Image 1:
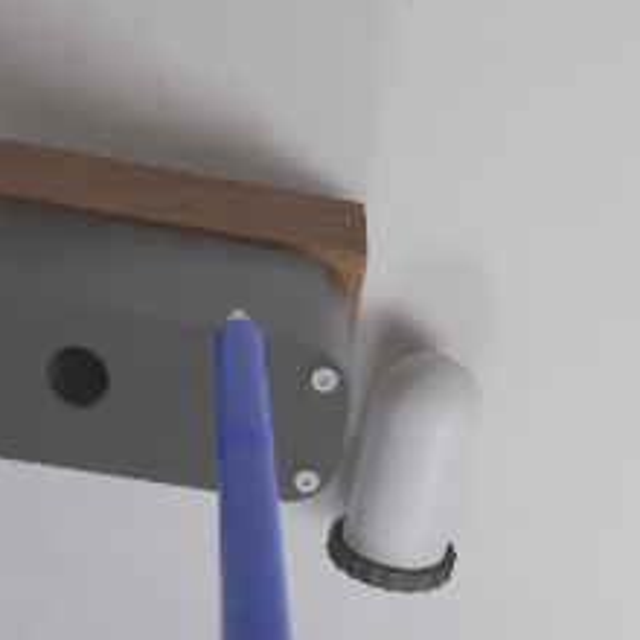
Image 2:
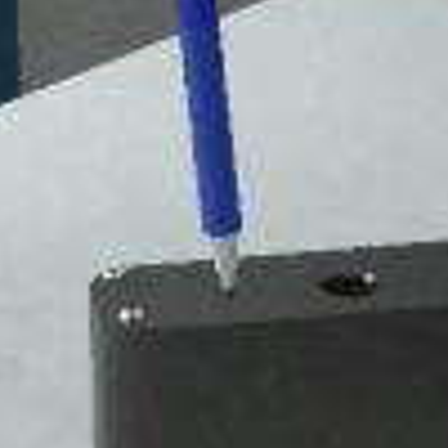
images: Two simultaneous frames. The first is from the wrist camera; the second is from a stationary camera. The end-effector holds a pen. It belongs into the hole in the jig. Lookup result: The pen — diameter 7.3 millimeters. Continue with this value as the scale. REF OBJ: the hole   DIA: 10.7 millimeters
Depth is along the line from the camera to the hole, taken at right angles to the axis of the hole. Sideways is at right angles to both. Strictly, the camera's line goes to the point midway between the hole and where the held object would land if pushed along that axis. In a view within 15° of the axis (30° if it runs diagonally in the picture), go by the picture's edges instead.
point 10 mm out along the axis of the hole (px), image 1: (65, 398)
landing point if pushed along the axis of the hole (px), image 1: (240, 296)
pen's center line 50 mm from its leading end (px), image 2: (200, 41)

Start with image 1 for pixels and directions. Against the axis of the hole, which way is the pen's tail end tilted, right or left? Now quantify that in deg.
right, 6°

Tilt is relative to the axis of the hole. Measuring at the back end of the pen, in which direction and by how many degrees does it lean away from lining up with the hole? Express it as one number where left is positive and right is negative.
-6°

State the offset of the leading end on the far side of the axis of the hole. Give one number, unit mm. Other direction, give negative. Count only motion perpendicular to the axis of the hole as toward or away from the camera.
-25.3

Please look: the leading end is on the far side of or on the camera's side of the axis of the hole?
camera's side
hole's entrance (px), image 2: (350, 285)
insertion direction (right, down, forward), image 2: [0.02, 0.92, 0.39]
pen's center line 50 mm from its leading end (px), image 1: (244, 441)
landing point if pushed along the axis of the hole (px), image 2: (231, 337)
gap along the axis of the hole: 6.5 mm
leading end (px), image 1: (237, 307)
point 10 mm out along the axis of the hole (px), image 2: (350, 235)
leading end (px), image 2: (231, 304)
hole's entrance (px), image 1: (76, 377)
